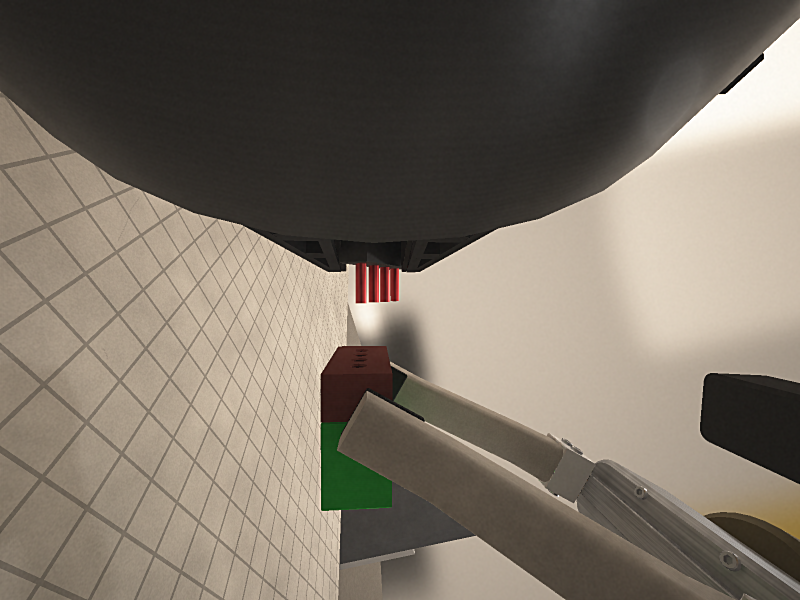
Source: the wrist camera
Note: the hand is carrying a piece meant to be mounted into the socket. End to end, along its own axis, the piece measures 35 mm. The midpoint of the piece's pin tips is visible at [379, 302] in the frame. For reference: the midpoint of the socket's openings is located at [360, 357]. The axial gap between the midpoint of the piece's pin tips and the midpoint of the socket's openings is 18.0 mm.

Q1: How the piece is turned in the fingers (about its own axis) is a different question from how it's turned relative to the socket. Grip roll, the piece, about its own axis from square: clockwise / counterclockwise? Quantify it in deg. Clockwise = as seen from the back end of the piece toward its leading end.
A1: clockwise, 28°

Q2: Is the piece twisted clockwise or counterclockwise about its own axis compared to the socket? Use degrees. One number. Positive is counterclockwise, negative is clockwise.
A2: -28

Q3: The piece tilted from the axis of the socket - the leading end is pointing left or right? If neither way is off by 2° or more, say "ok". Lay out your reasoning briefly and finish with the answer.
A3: Leading end at [379, 302]
10 mm back along its center line: [379, 271]
If it were straight, that would be at [379, 271]
The difference has a component of 0.1 px left
At about 3.08 px/mm, that's 0.1 / 3.08 = 0.0 mm
Its back end leans asin(0.0 / 10) = 0° that way
Answer: ok
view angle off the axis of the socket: 78°
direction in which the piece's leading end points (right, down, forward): [0.00, 1.00, 0.03]
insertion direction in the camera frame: [0.00, 1.00, 0.03]
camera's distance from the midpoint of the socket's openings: 11.0 cm
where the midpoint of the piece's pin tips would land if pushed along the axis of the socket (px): [379, 357]
